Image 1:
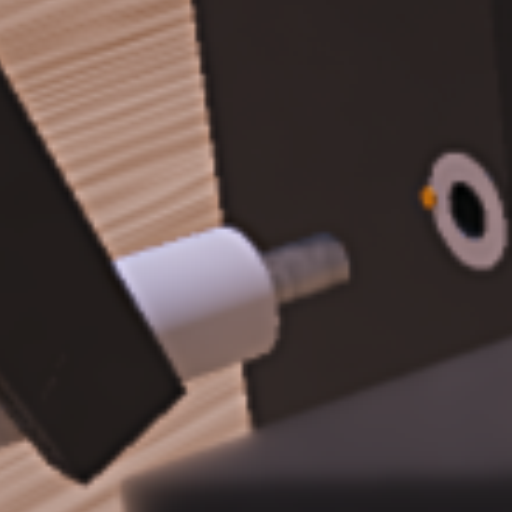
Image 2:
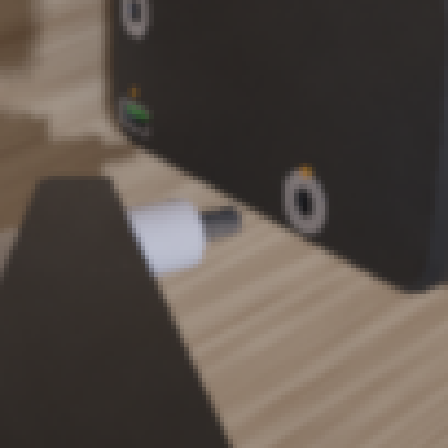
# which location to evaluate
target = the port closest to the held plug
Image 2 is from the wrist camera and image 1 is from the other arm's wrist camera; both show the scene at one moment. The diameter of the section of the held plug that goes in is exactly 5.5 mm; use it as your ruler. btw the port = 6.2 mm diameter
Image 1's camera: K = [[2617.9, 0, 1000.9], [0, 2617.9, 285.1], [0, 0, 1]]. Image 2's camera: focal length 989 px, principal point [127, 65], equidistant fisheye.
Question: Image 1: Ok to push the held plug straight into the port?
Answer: Yes. It's lined up and straight, so slide it straight in.

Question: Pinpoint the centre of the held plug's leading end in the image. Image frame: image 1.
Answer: [339, 257]

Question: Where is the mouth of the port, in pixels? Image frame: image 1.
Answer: [467, 210]

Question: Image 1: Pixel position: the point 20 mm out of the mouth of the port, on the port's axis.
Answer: [296, 269]

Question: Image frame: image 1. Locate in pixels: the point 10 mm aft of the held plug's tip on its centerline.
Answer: [248, 288]

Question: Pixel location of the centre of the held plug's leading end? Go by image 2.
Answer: [236, 219]

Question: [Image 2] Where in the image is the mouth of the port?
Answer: [304, 202]

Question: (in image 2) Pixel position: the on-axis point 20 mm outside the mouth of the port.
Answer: [215, 224]

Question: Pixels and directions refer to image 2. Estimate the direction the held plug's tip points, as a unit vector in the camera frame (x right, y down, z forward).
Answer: [0.87, -0.12, 0.47]

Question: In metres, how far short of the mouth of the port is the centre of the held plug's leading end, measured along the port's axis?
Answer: 0.0153 m

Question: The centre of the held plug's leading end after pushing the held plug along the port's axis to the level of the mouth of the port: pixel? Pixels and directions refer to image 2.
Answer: [303, 202]

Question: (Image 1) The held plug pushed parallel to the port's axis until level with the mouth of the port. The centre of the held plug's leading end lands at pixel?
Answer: [468, 213]
